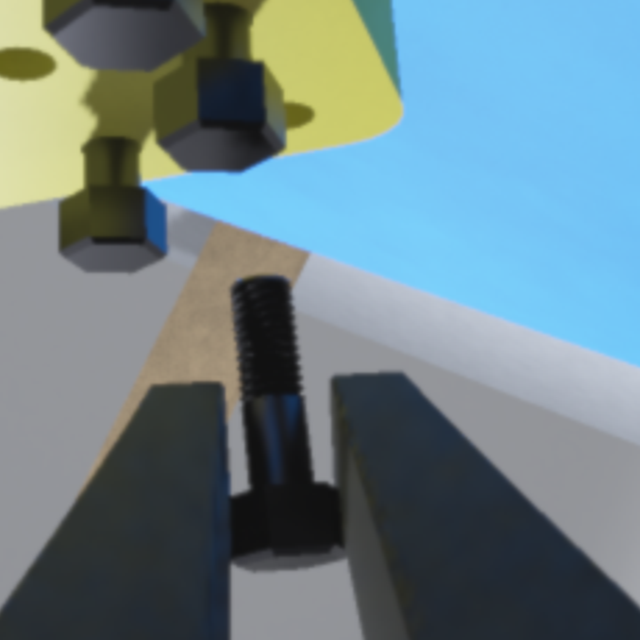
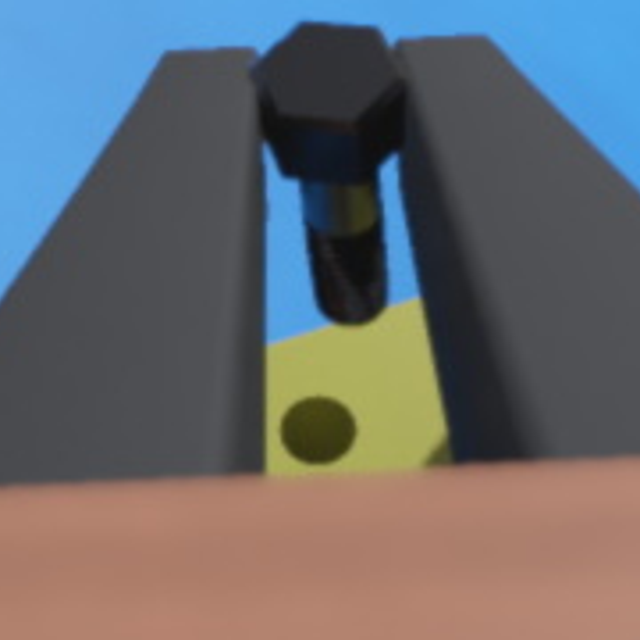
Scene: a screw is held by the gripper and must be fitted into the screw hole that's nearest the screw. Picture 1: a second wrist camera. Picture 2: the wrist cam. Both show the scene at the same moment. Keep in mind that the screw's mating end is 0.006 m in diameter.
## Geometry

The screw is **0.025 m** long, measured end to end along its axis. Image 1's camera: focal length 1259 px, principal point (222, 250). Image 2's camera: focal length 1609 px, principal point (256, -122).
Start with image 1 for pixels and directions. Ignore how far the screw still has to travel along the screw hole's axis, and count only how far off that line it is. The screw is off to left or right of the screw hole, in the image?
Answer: Left
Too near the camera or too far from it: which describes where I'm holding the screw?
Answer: Too far from it.
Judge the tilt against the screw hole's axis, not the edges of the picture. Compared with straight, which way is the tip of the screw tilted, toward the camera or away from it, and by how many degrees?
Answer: Away from the camera, 2°
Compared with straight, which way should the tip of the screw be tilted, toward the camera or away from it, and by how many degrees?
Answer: Toward the camera, 2°
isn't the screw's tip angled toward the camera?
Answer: no
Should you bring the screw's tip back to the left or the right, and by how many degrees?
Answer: The right, 3°
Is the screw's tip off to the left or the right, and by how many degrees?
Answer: The left, 3°
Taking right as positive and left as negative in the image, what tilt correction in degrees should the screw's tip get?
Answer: 3°
